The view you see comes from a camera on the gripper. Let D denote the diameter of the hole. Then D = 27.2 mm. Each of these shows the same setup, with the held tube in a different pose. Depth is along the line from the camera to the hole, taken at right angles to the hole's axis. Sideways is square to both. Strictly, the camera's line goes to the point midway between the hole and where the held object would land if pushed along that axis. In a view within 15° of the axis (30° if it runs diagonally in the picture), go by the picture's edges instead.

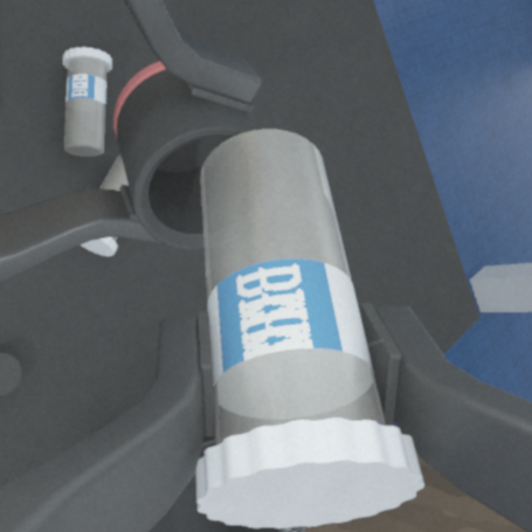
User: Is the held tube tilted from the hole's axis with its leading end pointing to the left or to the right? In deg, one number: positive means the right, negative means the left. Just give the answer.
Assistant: 14

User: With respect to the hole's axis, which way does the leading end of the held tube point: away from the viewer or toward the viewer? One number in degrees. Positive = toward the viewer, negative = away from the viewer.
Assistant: 5

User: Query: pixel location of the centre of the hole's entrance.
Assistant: (208, 193)

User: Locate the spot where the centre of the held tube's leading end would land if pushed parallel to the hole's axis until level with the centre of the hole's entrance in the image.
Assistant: (249, 150)

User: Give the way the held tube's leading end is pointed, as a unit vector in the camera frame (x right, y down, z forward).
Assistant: [-0.06, -0.78, 0.62]

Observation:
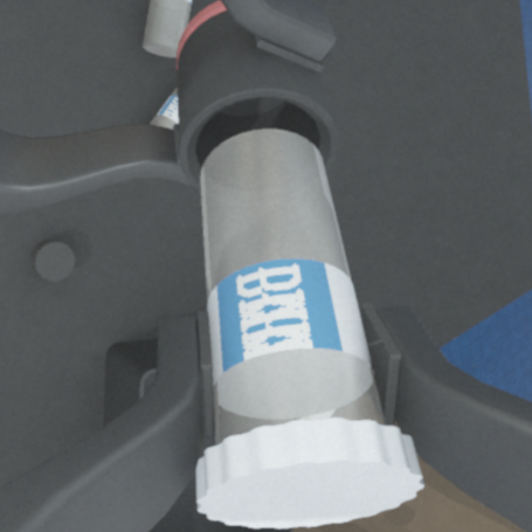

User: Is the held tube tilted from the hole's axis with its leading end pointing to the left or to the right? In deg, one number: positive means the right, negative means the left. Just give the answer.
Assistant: 0

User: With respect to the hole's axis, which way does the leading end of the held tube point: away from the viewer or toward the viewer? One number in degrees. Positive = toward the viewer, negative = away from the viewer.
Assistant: 0

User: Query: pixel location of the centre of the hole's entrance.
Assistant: (258, 154)

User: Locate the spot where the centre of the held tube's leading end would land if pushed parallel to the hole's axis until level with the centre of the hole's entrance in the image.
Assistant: (258, 154)

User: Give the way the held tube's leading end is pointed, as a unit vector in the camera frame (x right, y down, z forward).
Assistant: [-0.06, -0.78, 0.62]

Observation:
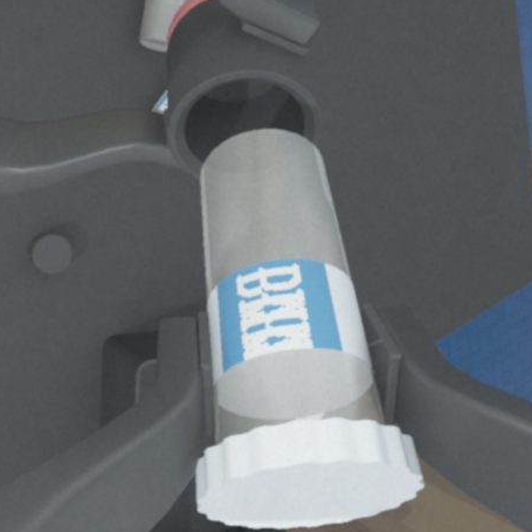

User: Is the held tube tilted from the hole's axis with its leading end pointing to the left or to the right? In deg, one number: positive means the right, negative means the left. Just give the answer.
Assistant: 0

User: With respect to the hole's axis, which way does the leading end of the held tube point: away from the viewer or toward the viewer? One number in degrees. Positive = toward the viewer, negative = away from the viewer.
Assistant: 0

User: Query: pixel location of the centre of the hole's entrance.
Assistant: (245, 136)

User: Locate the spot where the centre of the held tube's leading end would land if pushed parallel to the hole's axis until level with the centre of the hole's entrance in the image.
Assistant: (256, 135)

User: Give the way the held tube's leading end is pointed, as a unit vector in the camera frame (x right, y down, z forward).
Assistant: [-0.06, -0.78, 0.62]

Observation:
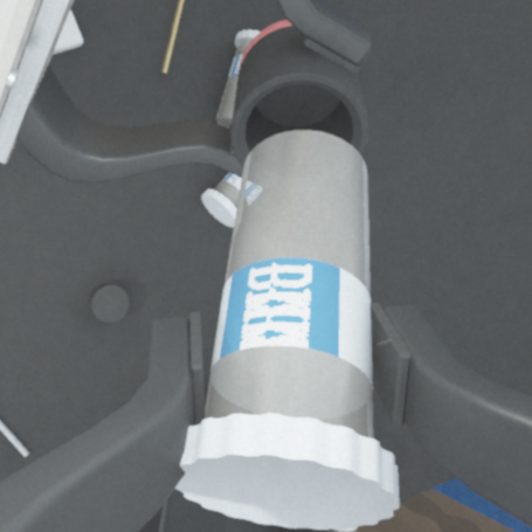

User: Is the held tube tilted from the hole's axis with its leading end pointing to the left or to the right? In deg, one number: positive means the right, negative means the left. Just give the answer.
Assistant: 4

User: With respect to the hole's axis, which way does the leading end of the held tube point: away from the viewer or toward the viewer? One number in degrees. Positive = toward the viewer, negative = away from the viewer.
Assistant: 10

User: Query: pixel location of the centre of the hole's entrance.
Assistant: (298, 137)

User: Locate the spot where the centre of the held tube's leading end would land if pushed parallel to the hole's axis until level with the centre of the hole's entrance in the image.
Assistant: (301, 112)

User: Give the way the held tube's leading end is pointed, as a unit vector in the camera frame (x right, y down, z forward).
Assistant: [0.14, -0.77, 0.62]

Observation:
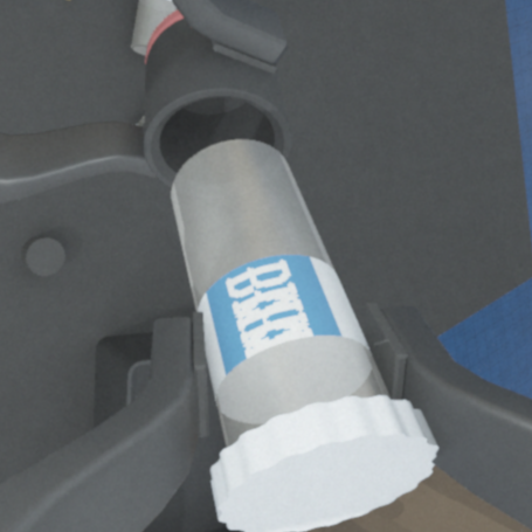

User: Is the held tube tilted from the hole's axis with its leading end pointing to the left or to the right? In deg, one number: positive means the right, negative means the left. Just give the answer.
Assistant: -8

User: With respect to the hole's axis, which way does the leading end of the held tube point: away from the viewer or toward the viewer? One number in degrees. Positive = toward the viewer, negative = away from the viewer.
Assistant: -4

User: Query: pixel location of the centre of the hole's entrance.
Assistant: (217, 149)

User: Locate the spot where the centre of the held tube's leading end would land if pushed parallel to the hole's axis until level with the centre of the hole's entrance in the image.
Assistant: (225, 138)

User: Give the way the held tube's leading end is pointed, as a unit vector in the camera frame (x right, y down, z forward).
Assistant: [-0.20, -0.71, 0.67]

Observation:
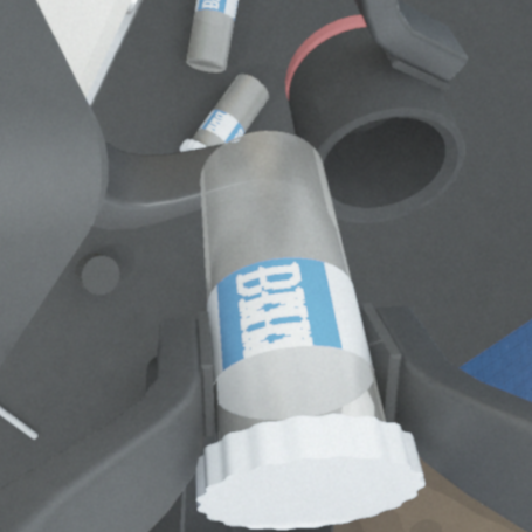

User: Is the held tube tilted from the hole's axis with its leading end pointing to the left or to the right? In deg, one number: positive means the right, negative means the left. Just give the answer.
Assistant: 0

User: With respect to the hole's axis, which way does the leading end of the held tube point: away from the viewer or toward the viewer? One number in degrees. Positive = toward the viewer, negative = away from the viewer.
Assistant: 0

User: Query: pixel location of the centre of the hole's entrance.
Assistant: (384, 172)

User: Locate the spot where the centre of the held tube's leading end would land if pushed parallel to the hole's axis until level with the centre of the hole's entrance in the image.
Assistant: (260, 169)

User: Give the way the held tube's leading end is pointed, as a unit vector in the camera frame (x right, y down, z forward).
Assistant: [-0.06, -0.77, 0.64]

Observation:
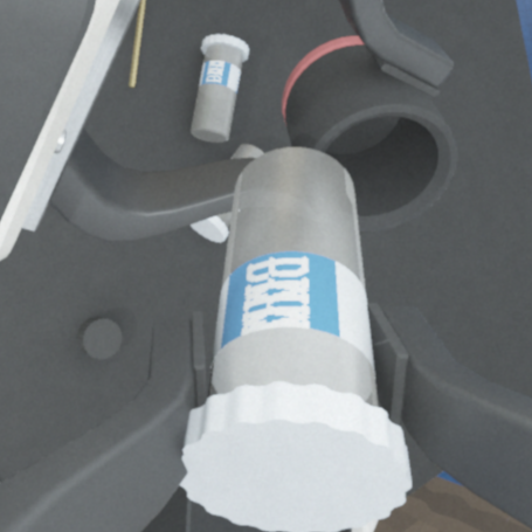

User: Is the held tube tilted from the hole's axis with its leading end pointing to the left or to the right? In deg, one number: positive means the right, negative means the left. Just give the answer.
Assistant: 8

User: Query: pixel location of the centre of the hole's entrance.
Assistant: (379, 174)

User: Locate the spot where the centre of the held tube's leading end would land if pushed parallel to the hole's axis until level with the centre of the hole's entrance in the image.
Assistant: (290, 183)

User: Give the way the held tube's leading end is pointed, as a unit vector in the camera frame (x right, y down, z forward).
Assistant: [0.10, -0.66, 0.74]

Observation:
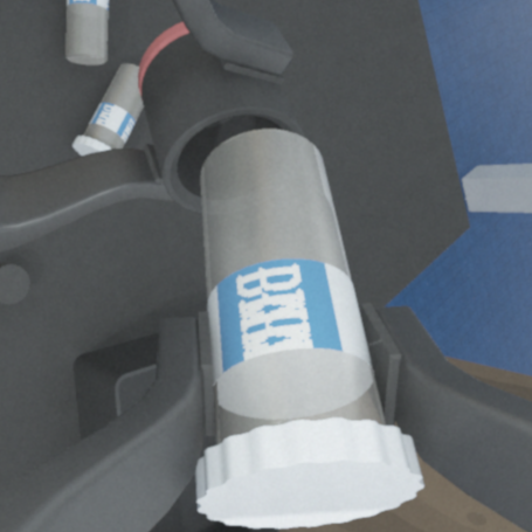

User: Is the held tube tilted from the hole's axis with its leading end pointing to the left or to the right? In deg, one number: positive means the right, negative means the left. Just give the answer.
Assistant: 10

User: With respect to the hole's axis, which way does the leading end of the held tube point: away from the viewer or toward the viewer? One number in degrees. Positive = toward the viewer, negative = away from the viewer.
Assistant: -4

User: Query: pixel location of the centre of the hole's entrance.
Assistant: (235, 166)

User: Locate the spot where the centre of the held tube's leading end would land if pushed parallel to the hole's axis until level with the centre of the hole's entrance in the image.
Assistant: (246, 135)

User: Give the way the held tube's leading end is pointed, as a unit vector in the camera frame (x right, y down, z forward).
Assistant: [-0.06, -0.78, 0.62]
